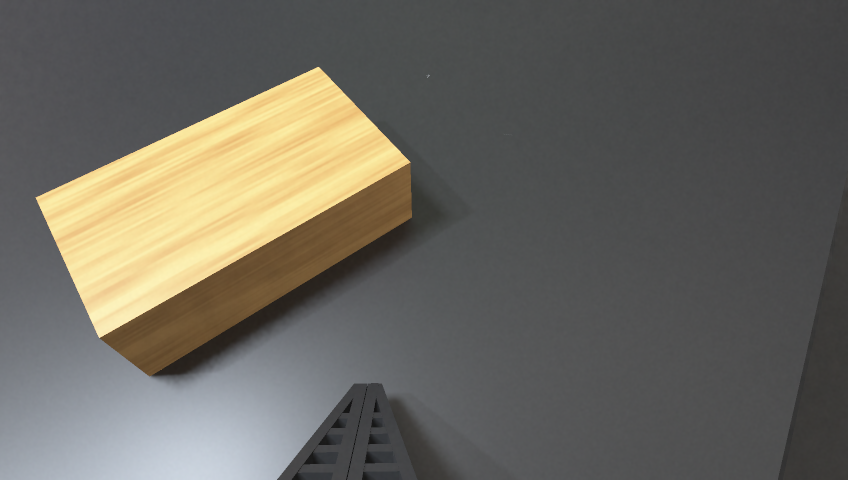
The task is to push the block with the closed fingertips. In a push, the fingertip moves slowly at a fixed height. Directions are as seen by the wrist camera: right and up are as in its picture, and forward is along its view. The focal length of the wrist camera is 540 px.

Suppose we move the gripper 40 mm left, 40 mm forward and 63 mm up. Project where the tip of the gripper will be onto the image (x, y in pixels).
(259, 172)

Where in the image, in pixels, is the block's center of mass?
(241, 208)

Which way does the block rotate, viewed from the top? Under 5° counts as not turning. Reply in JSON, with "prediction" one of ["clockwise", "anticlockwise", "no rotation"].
{"prediction": "anticlockwise"}
